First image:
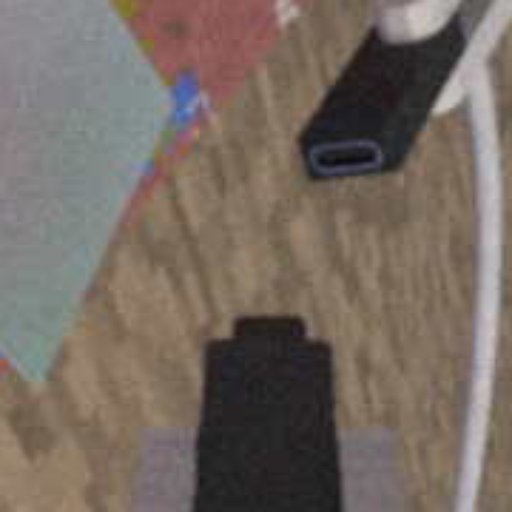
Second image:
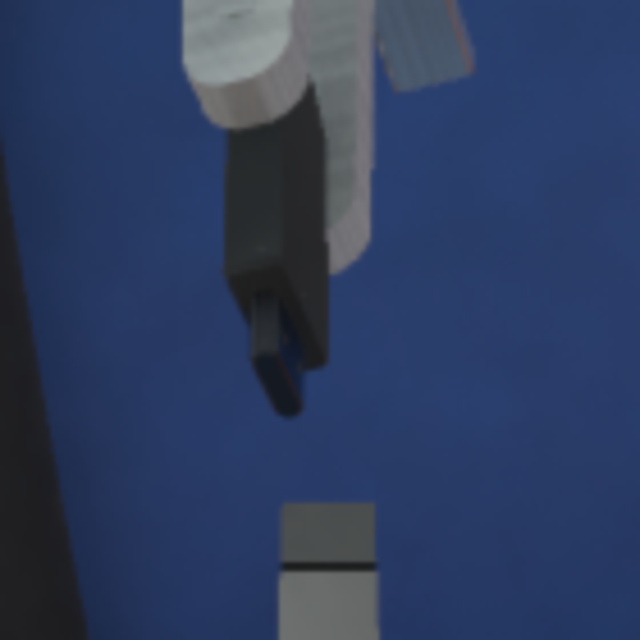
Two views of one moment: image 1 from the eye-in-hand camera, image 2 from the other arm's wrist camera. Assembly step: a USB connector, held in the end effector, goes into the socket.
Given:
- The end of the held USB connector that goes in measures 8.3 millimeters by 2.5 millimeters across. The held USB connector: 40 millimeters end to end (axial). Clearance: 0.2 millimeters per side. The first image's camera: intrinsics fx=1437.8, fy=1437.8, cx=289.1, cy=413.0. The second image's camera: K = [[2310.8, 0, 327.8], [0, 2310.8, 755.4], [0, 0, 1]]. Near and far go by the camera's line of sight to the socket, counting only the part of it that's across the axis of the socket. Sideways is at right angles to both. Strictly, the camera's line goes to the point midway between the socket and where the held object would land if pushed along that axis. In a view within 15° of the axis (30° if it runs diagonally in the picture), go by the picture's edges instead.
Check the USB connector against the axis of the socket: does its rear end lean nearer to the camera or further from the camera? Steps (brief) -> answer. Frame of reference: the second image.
Tip at [277, 386]
30 mm back along its center line: [277, 132]
If it were straight, that would be at [283, 236]
The difference has a component of 110.9 px nearer to the camera
At about 10.72 px/mm, that's 110.9 / 10.72 = 10.3 mm
Its rear end leans asin(10.3 / 30) = 20° that way, so its tip points further from the camera
Answer: Nearer
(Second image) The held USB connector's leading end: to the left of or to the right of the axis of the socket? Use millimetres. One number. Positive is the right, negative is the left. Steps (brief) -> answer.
Tip at [277, 386], socket at [328, 576]
Gap along the axis ≈ 30.3 mm
Pushed straight in, it lands at [269, 583]
Its miss has a component of 58.8 px to the left
Scale that way ≈ 14.39 px/mm
Offset = 58.8 / 14.39 = 4.1 mm
Answer: -4.1
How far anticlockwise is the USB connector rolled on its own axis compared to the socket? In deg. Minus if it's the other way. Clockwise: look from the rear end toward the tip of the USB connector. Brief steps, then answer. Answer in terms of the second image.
Across its tip, its midline runs from [262, 389] to [291, 382]
Matched to the socket, that would run from [261, 386] to [292, 386]
So it's rolled about 18° clockwise
Answer: -18
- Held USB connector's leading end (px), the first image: [269, 324]
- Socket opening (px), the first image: [346, 156]
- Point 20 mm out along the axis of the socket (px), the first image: [293, 242]
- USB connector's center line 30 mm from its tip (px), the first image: [267, 493]
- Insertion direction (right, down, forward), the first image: [0.33, -0.61, 0.72]
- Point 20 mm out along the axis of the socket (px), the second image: [328, 440]
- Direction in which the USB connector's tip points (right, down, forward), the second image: [0.01, 0.83, -0.56]
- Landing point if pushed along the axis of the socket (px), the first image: [350, 186]
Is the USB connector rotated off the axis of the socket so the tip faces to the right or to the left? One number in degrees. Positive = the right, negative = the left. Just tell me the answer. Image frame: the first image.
-15
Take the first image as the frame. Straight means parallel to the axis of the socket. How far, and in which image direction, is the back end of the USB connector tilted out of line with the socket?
15° to the right
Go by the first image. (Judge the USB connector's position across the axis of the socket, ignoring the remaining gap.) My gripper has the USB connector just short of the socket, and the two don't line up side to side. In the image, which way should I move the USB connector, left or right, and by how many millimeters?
Left, 2.4 mm
